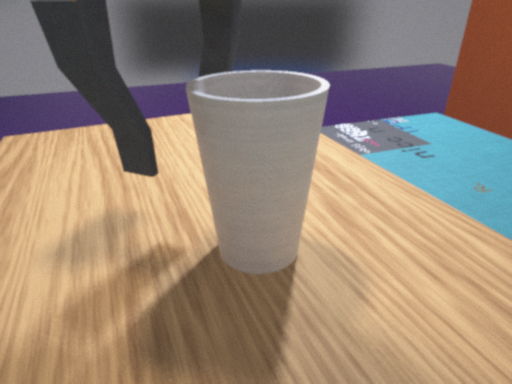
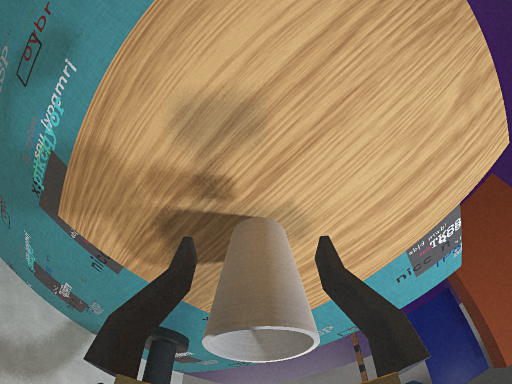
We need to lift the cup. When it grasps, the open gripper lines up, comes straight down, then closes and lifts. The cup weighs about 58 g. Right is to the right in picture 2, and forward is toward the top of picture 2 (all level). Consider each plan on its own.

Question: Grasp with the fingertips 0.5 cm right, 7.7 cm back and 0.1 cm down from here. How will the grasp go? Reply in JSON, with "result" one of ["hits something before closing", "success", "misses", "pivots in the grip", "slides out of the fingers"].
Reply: {"result": "slides out of the fingers"}

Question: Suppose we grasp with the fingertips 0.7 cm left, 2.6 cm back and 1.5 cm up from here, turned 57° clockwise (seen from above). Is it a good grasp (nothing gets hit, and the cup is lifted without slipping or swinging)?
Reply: Yes.

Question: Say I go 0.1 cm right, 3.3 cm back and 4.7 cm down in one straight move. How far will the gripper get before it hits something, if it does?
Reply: About 4.4 cm

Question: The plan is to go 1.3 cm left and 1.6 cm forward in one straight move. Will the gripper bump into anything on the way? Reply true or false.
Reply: false
